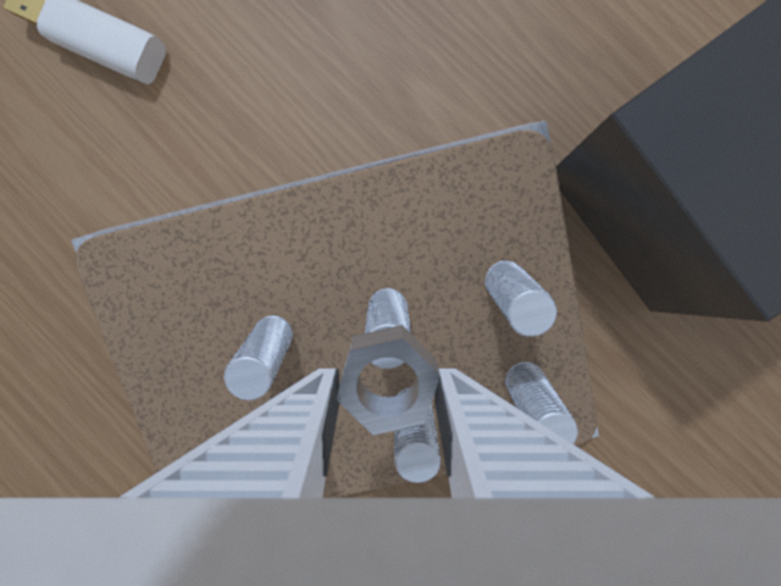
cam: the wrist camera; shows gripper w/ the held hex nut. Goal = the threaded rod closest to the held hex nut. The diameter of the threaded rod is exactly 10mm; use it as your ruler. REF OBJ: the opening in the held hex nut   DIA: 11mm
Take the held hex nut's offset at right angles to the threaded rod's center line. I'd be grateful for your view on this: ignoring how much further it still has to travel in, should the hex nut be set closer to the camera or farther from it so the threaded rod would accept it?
closer
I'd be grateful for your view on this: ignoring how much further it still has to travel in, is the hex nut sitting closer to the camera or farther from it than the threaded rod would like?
farther
